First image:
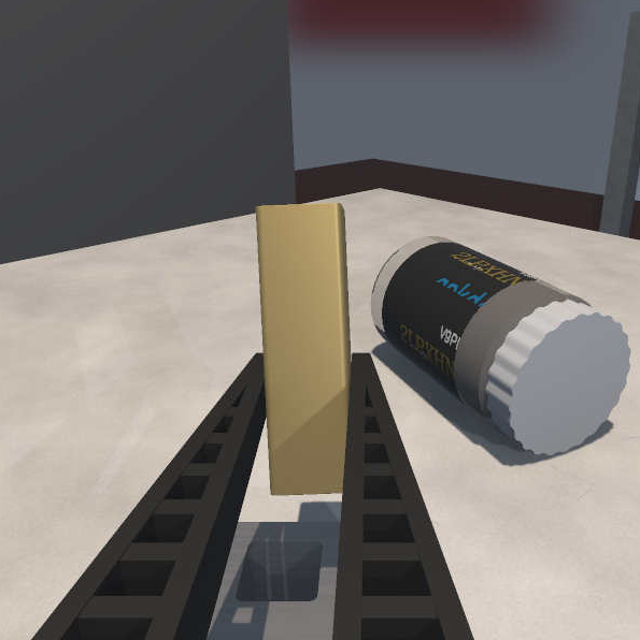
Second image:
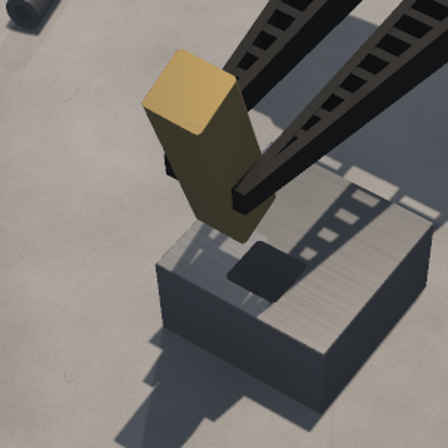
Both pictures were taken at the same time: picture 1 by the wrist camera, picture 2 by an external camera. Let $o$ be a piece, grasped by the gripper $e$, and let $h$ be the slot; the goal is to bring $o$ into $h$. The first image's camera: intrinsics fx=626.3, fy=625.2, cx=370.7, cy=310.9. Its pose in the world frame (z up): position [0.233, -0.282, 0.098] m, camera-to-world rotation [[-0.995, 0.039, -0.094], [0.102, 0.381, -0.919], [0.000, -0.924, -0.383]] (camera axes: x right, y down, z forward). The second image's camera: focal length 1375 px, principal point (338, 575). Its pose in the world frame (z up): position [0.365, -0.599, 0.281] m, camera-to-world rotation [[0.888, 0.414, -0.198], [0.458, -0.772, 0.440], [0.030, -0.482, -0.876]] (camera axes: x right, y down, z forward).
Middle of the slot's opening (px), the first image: (281, 569)
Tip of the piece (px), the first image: (315, 480)
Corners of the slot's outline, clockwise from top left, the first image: (249, 541), (323, 541), (317, 601), (234, 601)
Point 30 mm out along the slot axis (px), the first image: (272, 449)
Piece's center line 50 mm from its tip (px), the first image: (303, 229)
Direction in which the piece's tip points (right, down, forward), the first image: [0.04, 1.00, 0.06]
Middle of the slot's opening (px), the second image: (266, 271)
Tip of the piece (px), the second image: (235, 206)
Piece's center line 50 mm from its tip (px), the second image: (192, 101)
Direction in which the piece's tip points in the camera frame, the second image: [0.12, 0.20, 0.97]
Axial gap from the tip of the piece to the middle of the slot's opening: 21.3 mm
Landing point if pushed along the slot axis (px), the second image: (238, 263)
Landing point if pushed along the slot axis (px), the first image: (318, 562)
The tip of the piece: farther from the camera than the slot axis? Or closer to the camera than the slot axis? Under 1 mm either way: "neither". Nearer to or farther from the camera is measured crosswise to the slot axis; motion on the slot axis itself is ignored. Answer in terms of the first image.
neither
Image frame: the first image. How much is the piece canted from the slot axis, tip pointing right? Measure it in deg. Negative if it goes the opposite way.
0
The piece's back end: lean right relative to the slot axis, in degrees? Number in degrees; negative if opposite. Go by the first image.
0
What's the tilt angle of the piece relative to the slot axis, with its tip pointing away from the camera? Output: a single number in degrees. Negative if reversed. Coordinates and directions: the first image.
-19
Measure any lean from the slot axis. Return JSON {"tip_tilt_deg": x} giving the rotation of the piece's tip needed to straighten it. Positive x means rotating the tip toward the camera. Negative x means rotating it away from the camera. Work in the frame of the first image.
{"tip_tilt_deg": -19}
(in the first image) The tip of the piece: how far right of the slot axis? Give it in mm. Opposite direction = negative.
+8.0
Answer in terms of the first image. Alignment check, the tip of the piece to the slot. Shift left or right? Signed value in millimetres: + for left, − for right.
+8.0
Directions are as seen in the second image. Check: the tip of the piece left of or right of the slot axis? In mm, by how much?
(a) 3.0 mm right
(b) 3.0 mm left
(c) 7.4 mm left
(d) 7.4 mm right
c
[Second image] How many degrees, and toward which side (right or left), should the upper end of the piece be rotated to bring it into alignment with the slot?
9° to the right
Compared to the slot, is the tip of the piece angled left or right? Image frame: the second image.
Right.
